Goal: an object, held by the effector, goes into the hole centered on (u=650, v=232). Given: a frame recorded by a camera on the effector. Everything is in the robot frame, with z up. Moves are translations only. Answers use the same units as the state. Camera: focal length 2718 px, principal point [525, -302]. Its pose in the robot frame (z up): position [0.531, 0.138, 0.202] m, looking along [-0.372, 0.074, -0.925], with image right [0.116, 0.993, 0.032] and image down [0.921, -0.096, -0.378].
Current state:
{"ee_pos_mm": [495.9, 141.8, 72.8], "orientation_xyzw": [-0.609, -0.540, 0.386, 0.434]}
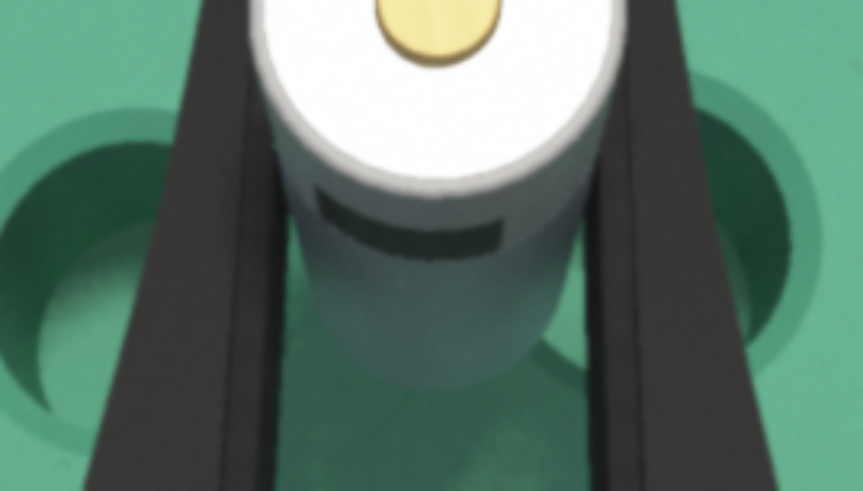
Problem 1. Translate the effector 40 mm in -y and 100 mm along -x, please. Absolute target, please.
[395.9, 101.8, 72.8]

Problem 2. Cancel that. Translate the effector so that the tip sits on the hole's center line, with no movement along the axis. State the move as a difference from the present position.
[-0.9, 12.3, 0.0]
